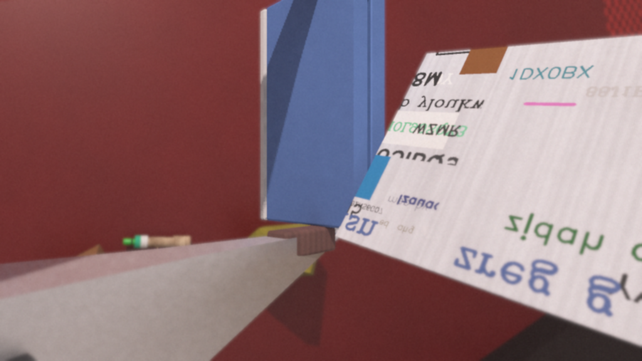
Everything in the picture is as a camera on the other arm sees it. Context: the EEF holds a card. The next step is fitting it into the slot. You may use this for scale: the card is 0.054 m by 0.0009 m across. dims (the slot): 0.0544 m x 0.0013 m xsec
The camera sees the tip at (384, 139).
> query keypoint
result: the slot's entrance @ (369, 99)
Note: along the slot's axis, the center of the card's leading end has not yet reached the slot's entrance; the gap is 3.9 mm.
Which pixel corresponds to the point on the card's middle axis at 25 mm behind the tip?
(482, 149)
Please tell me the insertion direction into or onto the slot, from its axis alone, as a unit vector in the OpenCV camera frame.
[-0.70, 0.00, 0.71]
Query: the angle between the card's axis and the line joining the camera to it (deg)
52
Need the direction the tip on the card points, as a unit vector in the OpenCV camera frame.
[-0.69, -0.16, 0.71]
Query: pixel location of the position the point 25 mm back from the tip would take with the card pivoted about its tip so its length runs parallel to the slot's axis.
(483, 129)
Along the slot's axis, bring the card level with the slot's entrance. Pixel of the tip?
(372, 140)
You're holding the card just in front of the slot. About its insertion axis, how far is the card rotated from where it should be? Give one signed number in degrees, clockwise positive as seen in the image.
+30°
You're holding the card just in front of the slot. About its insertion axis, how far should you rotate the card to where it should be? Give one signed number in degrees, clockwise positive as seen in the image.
-30°
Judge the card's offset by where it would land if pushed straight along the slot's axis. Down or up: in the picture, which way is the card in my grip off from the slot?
down
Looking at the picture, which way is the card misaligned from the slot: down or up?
Down
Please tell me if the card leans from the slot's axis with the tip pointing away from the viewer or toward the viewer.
Away
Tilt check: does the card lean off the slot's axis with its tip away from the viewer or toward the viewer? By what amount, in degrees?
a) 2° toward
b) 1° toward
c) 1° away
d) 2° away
d
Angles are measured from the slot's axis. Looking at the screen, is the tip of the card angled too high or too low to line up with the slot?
Too high
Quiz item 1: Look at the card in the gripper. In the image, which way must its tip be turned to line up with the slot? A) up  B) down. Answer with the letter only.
B
